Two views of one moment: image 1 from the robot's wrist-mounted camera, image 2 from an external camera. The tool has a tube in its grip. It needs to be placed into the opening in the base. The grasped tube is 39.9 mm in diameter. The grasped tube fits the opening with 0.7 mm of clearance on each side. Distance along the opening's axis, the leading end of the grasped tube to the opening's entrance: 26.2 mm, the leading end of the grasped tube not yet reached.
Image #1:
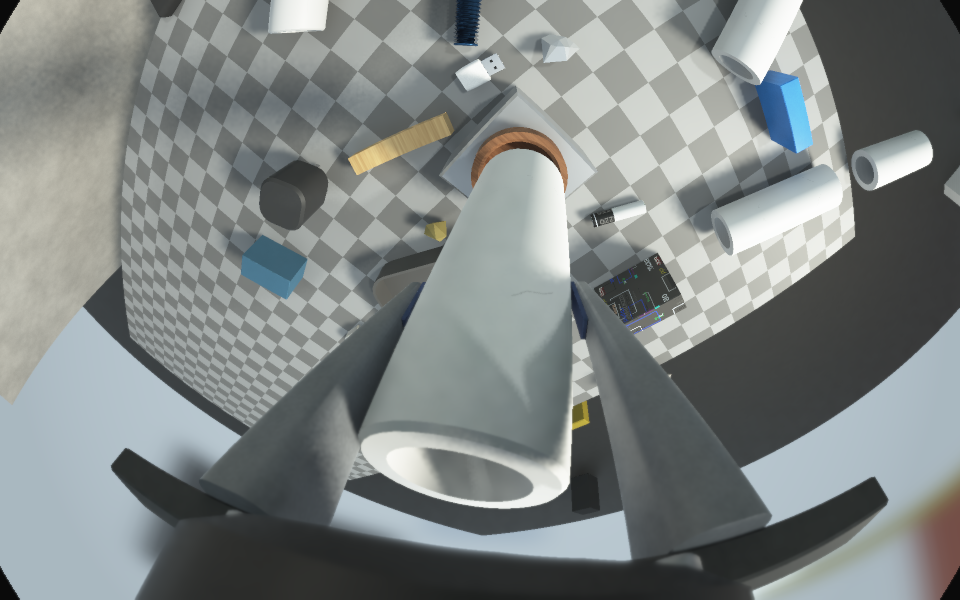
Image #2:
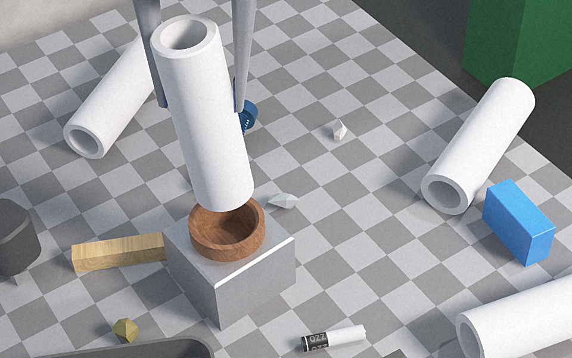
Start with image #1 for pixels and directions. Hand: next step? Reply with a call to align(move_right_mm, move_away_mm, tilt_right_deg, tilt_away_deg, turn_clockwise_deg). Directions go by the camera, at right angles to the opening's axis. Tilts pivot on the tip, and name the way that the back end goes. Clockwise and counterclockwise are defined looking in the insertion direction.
align(-0.5, 4.2, 6, 0, 0)
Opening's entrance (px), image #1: x=519, y=178
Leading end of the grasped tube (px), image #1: x=521, y=189
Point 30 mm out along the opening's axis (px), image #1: x=520, y=200
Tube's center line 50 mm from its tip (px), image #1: x=510, y=243
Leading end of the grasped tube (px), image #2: x=224, y=189
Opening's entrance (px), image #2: x=226, y=219
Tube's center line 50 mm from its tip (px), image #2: x=210, y=135
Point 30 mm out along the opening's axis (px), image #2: x=222, y=190
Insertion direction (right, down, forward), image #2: [0.03, 0.69, 0.73]
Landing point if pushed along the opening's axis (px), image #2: x=227, y=215
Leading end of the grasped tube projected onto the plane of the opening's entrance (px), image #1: x=519, y=171
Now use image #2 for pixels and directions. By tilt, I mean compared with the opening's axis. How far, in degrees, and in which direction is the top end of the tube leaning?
6° to the left
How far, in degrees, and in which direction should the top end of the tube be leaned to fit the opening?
6° to the right
